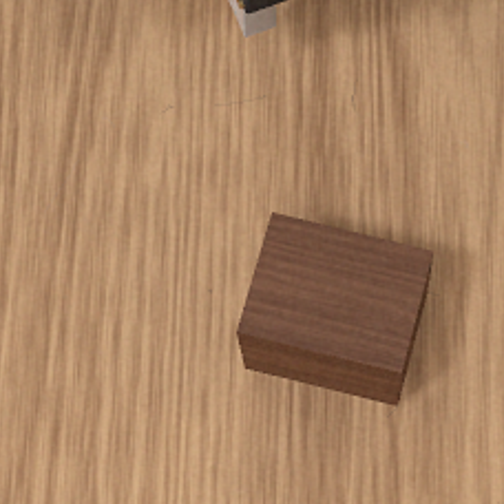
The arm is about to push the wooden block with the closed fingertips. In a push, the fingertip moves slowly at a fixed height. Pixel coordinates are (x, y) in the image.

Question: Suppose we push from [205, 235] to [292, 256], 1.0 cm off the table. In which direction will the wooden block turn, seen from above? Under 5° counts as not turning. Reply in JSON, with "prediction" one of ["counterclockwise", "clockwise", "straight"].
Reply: {"prediction": "clockwise"}
